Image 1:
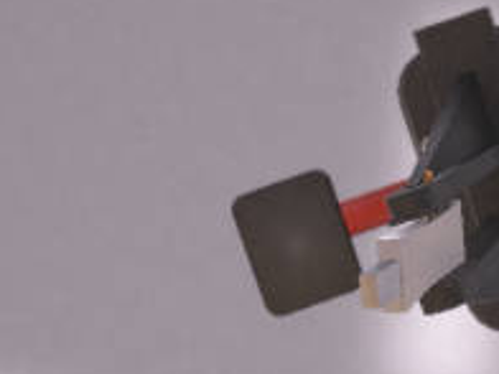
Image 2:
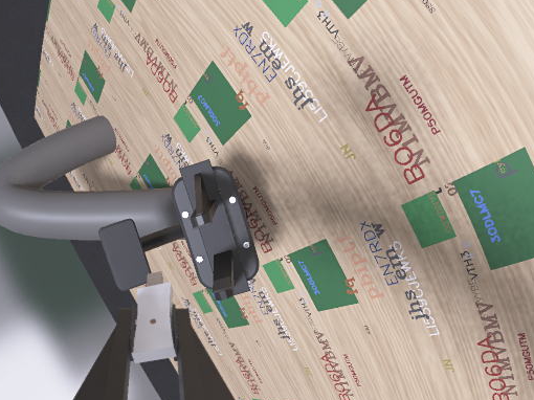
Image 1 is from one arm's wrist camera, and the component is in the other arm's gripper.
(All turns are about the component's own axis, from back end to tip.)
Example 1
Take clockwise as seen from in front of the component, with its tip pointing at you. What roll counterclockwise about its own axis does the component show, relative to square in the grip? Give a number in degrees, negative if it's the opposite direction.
-14
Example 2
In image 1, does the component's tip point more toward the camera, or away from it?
Toward
